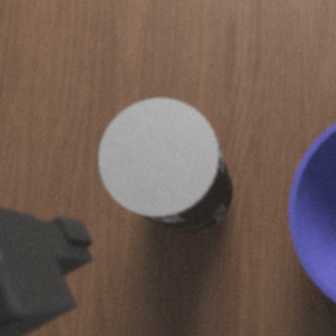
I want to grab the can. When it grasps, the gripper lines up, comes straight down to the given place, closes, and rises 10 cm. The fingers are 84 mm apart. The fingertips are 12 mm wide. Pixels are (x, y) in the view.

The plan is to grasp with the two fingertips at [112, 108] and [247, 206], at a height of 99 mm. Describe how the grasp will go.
It's held firmly, and lifts cleanly.
